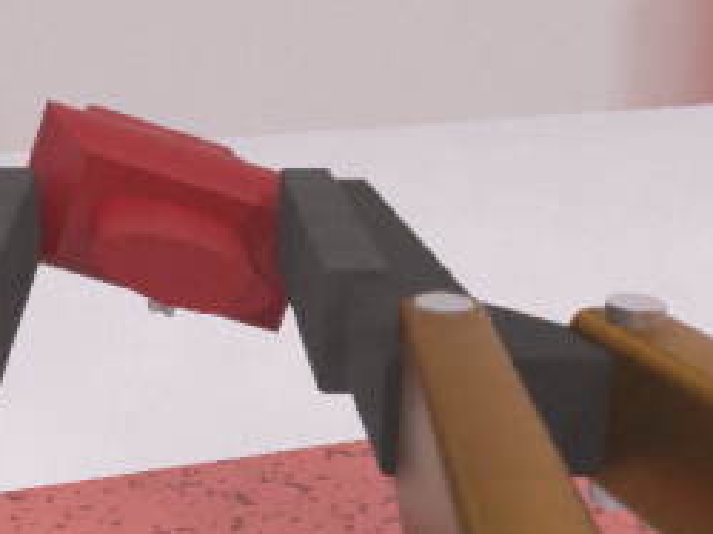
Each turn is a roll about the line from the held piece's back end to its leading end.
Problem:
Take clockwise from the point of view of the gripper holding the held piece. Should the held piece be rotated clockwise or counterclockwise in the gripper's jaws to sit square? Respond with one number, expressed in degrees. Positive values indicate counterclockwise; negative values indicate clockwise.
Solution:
18

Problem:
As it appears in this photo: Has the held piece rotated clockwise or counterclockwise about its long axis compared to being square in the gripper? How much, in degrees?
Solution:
Clockwise, 18 degrees

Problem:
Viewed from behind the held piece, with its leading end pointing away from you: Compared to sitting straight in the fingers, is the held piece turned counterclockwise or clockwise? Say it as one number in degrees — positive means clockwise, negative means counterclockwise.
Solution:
18

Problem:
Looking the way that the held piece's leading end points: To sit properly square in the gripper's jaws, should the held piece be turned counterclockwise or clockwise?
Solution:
Counterclockwise
